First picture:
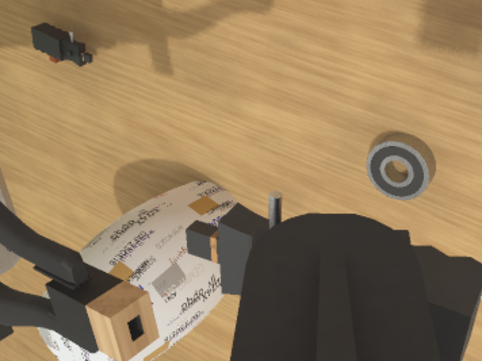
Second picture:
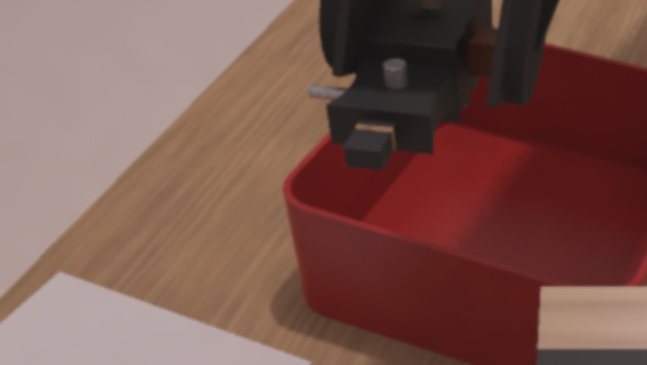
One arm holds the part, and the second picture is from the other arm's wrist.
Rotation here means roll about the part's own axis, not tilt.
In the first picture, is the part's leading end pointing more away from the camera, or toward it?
Away
